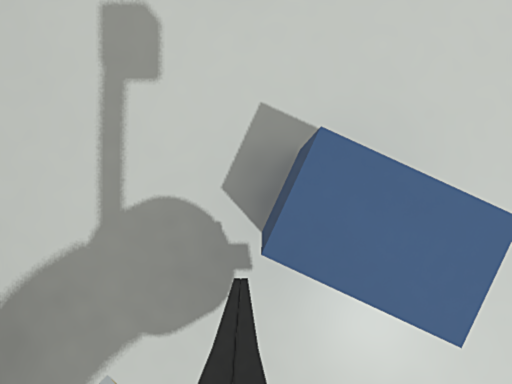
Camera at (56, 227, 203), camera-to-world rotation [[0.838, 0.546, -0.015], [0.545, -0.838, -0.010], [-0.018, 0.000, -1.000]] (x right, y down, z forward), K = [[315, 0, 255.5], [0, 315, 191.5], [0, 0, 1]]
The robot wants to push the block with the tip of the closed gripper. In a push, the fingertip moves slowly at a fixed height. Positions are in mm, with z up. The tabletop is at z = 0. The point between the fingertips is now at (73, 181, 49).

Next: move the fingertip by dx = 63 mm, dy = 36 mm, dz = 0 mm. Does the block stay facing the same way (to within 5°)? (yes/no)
no

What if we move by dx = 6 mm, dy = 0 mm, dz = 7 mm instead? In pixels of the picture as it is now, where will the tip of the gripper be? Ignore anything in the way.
(250, 300)

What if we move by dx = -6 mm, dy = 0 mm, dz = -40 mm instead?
(237, 264)

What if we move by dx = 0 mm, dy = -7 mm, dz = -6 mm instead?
(235, 297)

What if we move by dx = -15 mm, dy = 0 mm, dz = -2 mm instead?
(217, 271)

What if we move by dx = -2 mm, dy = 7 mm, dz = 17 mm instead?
(243, 286)

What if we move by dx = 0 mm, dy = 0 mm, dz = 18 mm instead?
(239, 302)
